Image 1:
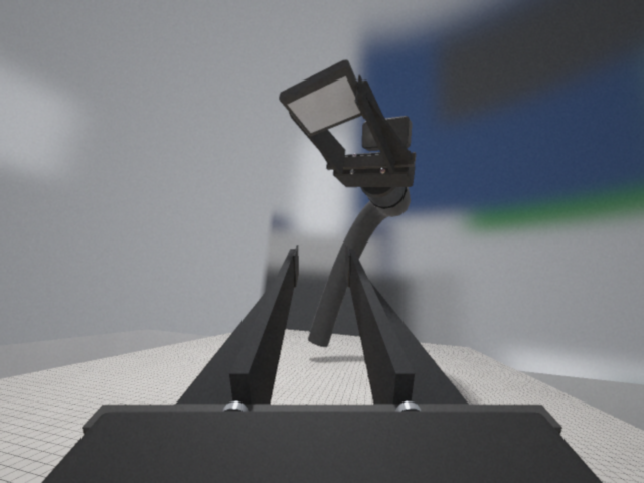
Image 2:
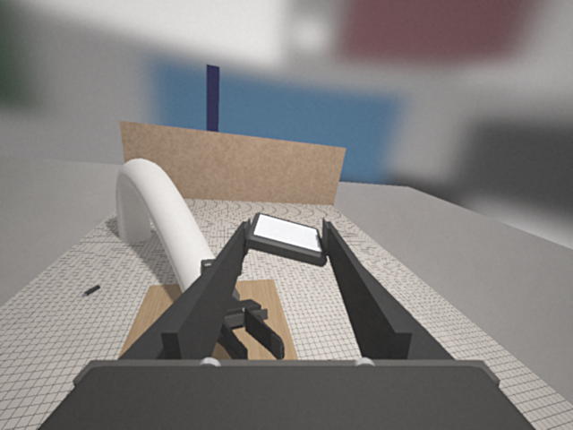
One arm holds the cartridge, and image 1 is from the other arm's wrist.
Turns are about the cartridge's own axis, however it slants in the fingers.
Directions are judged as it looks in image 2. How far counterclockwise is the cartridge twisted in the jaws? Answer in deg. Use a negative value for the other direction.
-16

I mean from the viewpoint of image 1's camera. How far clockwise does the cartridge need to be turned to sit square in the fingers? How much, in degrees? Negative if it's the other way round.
16

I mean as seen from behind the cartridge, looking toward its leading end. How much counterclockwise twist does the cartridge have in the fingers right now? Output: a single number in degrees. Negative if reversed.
-16
